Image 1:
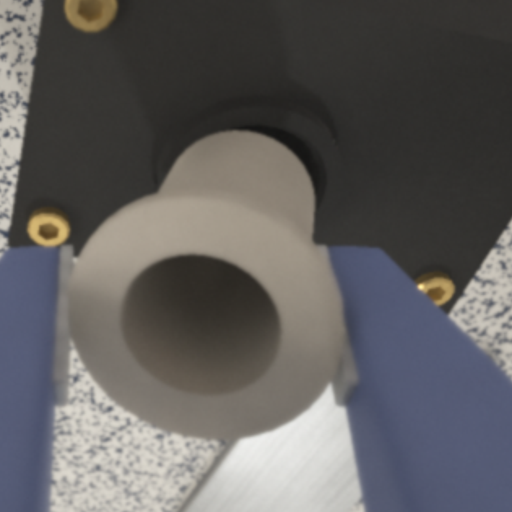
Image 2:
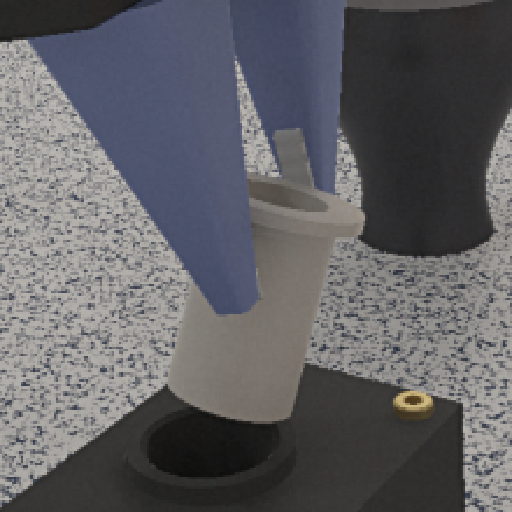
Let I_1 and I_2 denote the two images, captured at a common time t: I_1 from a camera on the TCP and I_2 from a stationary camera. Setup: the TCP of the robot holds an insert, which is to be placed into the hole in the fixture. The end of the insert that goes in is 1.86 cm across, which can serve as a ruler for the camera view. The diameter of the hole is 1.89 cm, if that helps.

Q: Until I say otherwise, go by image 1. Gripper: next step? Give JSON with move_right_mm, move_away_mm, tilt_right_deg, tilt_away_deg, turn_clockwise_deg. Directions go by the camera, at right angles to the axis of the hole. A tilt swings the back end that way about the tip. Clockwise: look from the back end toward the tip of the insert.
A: {"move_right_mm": 1.8, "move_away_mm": 3.0, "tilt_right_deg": 11, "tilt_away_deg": 17, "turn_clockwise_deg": 0}
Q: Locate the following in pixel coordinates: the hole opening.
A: (249, 190)
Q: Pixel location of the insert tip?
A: (237, 202)
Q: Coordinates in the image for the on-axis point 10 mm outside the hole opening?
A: (260, 236)
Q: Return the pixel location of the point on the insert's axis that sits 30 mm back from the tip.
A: (198, 326)
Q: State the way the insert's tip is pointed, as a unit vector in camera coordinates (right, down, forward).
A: [0.26, -0.41, 0.87]
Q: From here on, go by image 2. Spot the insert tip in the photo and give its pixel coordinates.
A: (229, 394)
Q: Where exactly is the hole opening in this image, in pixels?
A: (210, 439)
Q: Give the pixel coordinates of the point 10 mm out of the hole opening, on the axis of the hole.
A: (205, 377)
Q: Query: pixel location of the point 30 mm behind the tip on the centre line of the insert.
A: (278, 196)
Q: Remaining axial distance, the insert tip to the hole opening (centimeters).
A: 0.63 cm
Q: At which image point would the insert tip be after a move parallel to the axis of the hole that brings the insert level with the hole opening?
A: (231, 433)
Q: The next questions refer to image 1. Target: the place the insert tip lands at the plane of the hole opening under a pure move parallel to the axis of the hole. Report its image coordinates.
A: (232, 175)
